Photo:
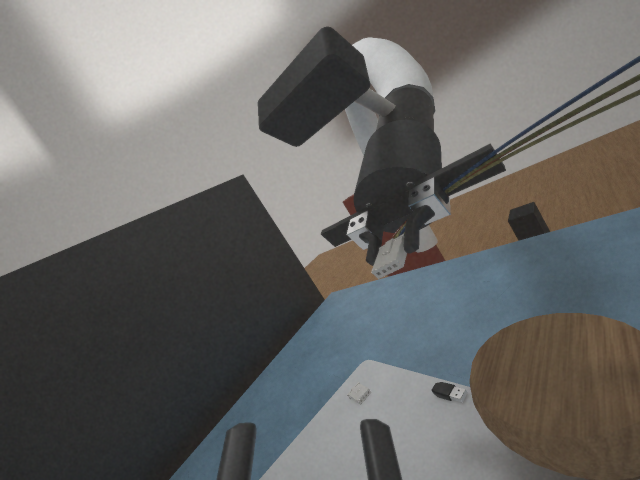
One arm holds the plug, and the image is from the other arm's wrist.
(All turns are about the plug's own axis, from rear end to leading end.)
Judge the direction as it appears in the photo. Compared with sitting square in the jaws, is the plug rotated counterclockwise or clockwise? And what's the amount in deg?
8 degrees counterclockwise
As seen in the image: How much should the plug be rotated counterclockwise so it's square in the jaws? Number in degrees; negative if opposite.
-8
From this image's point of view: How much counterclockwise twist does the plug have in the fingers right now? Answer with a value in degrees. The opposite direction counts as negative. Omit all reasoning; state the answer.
8
